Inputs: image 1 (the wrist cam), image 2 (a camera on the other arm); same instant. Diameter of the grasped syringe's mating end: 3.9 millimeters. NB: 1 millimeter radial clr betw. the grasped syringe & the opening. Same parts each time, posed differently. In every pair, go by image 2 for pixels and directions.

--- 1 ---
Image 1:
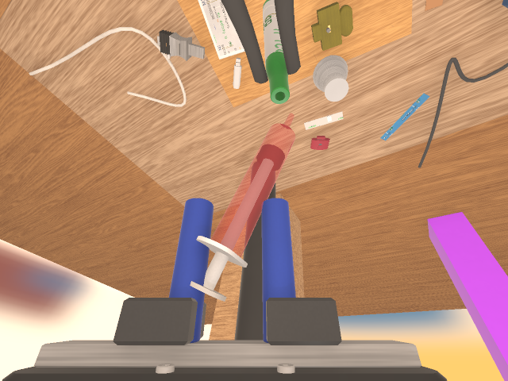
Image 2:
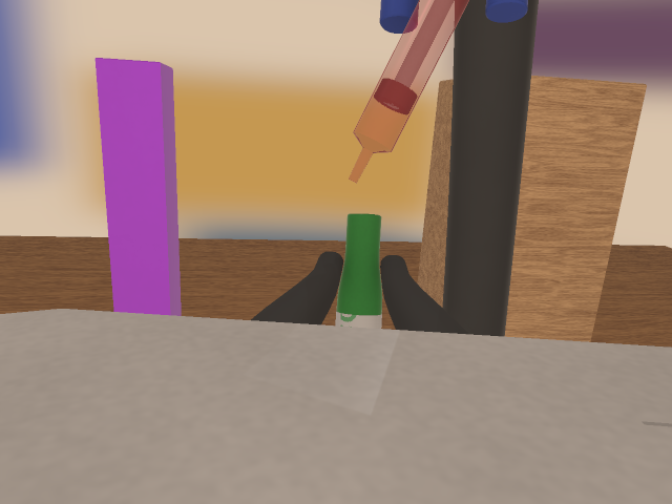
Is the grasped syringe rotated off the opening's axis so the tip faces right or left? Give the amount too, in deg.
left, 24.1°
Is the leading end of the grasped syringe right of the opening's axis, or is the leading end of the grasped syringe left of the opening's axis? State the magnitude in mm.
left, 5 mm
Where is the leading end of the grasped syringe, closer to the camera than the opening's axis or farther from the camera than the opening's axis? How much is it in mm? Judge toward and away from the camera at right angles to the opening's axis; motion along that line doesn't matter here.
farther, 5 mm
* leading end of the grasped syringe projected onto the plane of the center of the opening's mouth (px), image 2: [350, 215]
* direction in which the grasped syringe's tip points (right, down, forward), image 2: [-0.45, 0.89, 0.10]
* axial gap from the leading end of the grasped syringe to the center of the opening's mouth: 12 mm

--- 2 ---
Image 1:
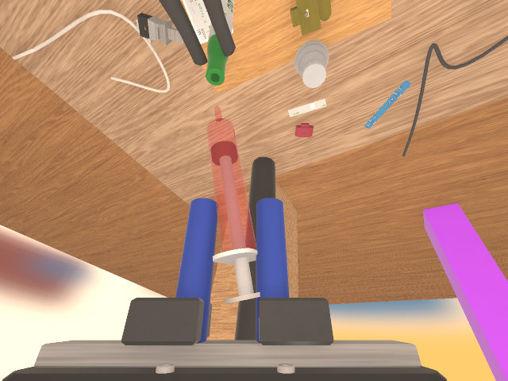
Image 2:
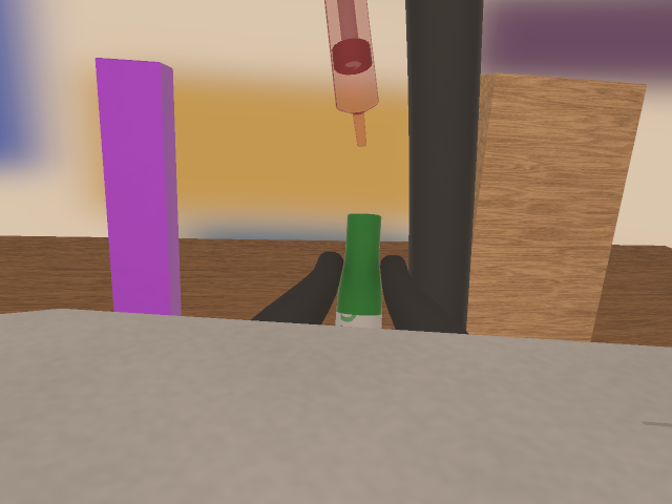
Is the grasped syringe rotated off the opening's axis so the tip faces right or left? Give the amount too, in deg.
right, 9.4°
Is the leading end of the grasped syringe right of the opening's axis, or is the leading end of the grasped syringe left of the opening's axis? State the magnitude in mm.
left, 2 mm
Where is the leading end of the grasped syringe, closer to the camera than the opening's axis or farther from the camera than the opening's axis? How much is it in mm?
farther, 3 mm
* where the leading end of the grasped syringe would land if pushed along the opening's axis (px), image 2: [358, 215]
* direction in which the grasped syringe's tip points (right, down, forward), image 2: [0.10, 0.99, -0.11]
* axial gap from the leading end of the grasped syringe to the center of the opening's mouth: 23 mm

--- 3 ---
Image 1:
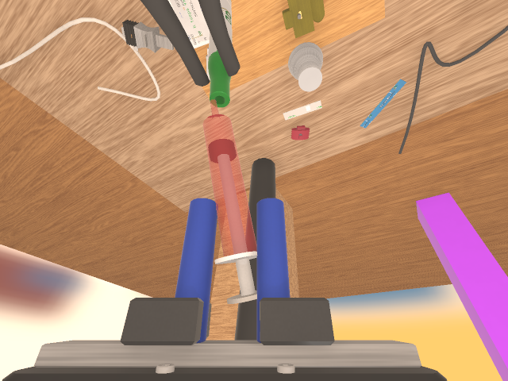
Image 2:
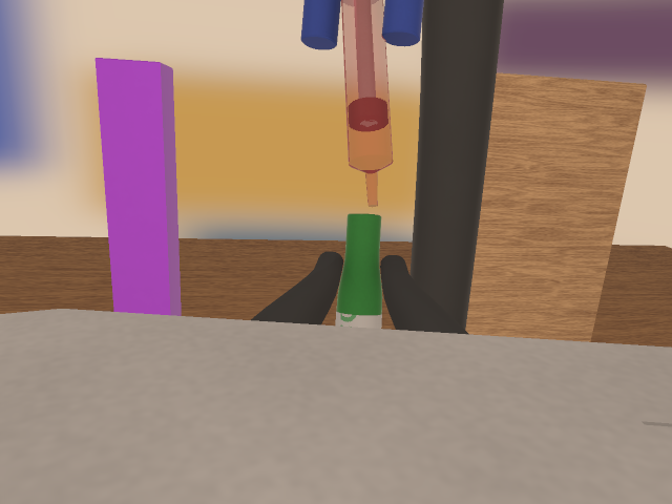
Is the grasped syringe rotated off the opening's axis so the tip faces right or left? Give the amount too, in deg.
right, 5.9°
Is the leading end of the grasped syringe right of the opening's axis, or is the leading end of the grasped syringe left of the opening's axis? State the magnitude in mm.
right, 3 mm
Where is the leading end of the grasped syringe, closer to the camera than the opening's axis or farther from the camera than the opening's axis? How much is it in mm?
closer, 3 mm
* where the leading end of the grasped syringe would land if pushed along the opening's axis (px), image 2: [372, 214]
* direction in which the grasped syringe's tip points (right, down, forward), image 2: [0.04, 0.98, -0.17]
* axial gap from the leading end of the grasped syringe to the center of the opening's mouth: 3 mm

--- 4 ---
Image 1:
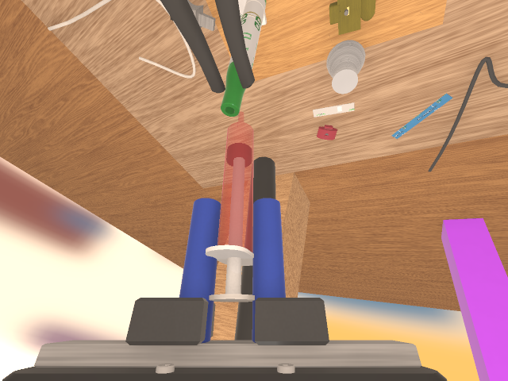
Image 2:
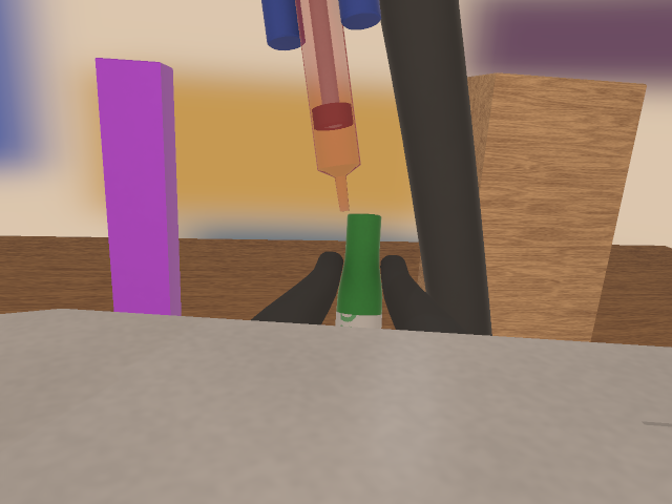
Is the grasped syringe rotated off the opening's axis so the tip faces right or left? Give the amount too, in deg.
right, 10.5°
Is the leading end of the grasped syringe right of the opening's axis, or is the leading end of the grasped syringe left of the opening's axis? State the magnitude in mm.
left, 7 mm
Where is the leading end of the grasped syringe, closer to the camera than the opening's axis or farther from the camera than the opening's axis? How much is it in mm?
farther, 3 mm
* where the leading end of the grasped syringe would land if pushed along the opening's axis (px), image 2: [344, 214]
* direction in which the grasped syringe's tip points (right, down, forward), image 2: [0.13, 0.99, 0.06]
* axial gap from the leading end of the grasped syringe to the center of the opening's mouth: 1 mm

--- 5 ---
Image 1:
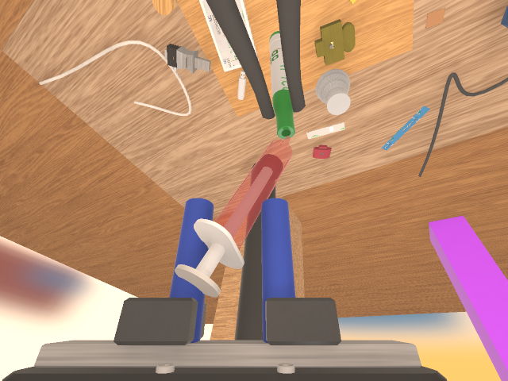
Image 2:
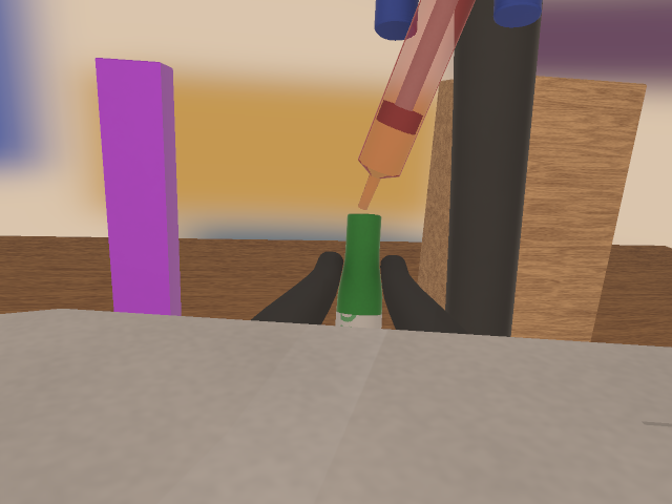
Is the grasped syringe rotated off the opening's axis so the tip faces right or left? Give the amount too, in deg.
left, 18.6°
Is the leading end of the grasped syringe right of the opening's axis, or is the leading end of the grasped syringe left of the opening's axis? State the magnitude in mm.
left, 1 mm
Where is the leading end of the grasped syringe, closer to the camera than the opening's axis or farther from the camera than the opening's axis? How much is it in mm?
farther, 2 mm
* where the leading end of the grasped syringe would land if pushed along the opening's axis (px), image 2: [361, 215]
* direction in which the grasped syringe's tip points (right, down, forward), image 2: [-0.35, 0.87, 0.36]
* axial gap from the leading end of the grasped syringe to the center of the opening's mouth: 2 mm

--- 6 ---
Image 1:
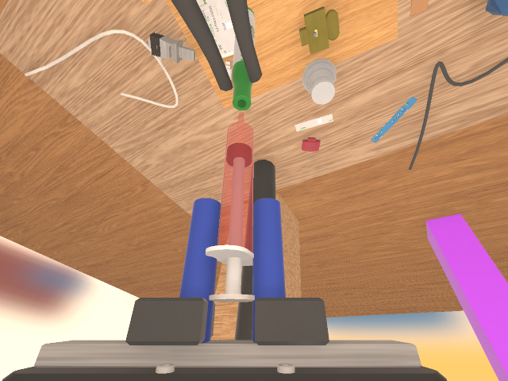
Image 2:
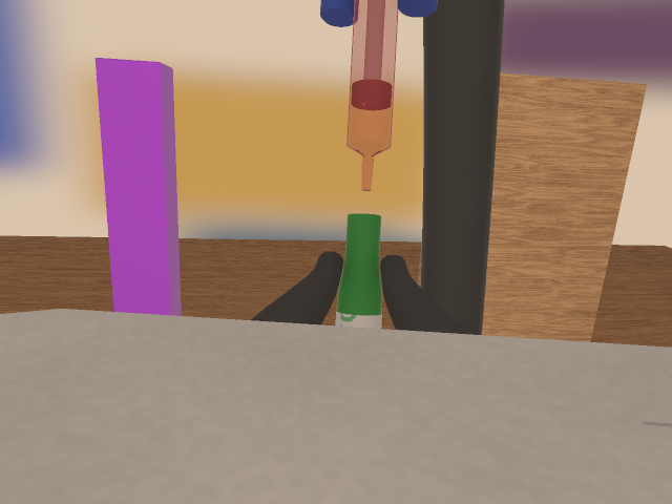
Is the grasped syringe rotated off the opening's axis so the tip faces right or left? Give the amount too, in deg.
0.0°
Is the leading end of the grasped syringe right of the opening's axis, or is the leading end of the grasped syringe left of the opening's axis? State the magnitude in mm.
0 mm
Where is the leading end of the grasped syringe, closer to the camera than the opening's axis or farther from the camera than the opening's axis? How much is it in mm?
0 mm
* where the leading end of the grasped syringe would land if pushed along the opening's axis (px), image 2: [364, 215]
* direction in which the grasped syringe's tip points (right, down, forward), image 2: [-0.05, 1.00, 0.00]
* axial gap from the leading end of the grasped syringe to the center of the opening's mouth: 8 mm
